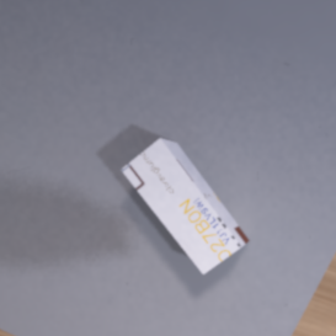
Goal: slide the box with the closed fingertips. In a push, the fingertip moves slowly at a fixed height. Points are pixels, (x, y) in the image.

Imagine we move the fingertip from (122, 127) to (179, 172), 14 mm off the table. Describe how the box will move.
It slides, and turns clockwise by about 20° (seen from above).

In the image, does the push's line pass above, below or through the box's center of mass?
Above it

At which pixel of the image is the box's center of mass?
(189, 207)

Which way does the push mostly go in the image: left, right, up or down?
right
